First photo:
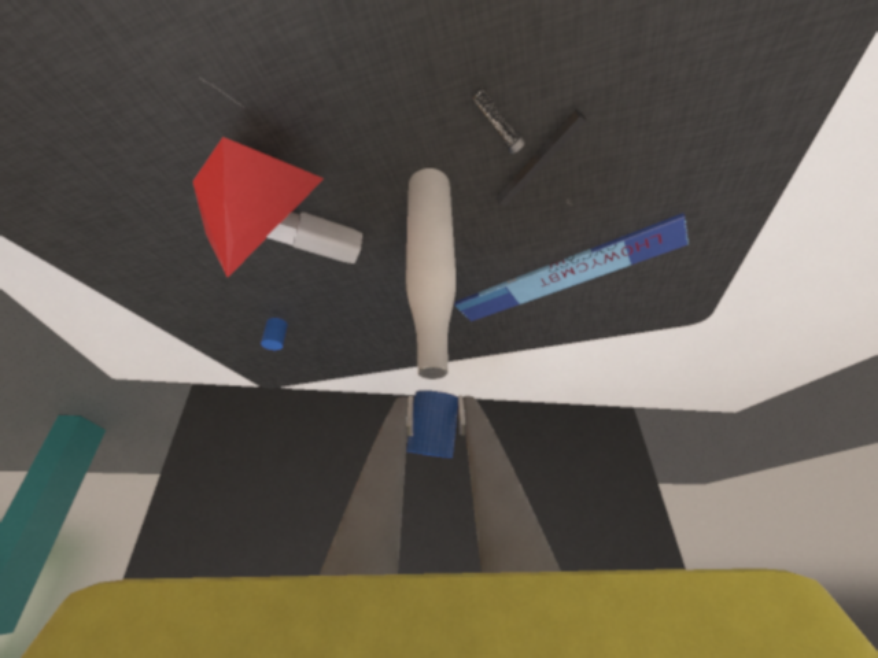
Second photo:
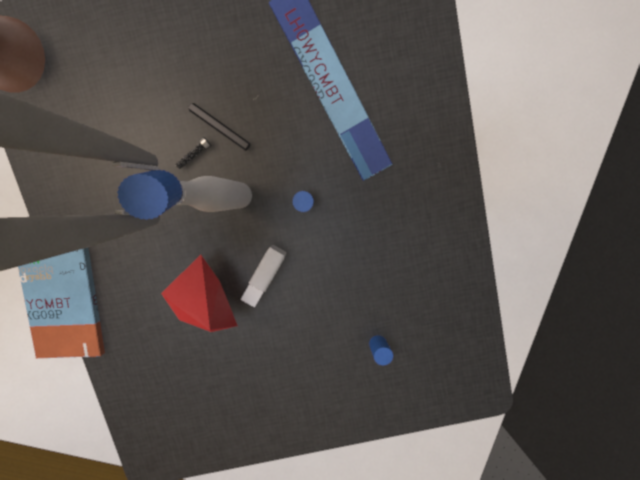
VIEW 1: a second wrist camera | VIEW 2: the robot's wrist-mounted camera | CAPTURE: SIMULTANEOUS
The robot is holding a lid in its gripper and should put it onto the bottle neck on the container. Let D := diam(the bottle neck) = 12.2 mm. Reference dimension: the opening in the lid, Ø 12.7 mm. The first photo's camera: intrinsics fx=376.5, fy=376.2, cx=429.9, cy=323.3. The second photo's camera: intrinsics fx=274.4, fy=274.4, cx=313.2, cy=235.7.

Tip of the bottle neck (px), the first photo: (432, 373)
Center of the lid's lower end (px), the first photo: (437, 394)
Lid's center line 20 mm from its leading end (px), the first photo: (429, 449)
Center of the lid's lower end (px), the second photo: (162, 189)
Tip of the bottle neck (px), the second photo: (172, 192)
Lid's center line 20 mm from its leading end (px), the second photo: (144, 196)
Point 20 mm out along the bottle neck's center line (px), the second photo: (147, 191)
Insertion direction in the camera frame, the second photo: [0.00, -0.14, 0.99]
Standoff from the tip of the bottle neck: 9.1 mm
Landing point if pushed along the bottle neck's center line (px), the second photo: (172, 189)
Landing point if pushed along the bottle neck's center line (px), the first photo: (436, 373)
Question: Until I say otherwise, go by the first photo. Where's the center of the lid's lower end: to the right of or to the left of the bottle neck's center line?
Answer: Right
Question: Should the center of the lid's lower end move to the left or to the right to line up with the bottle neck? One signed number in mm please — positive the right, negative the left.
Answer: -1.4
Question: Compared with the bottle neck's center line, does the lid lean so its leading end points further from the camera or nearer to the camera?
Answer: Nearer
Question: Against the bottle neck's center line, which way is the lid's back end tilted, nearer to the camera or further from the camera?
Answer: Further
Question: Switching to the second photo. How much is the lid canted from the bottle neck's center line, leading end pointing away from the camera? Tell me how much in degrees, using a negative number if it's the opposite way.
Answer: 12
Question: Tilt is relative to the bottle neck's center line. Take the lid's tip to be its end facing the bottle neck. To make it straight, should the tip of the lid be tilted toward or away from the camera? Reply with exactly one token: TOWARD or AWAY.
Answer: TOWARD
